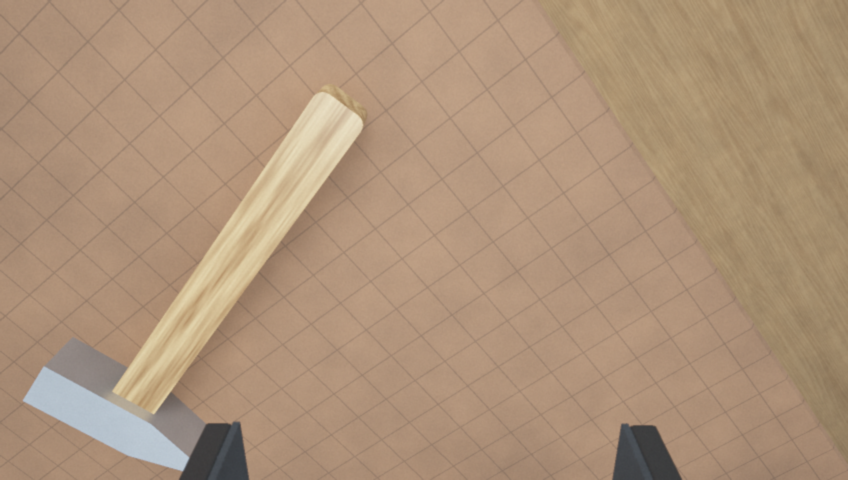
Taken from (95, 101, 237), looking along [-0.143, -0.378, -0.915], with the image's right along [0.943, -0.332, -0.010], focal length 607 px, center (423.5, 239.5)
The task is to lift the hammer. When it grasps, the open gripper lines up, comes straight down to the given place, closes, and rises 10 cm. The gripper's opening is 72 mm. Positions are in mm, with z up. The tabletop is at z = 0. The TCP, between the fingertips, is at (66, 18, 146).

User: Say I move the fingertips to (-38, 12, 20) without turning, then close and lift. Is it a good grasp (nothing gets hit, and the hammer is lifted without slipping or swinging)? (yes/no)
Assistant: no

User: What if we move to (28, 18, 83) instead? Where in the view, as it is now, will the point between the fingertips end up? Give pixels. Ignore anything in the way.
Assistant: (310, 340)

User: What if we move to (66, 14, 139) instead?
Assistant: (436, 452)

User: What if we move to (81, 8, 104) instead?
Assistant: (496, 360)

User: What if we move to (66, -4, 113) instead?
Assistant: (458, 431)

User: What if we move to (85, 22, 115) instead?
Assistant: (501, 332)

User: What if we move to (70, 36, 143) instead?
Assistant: (420, 380)

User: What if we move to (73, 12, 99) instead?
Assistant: (463, 342)
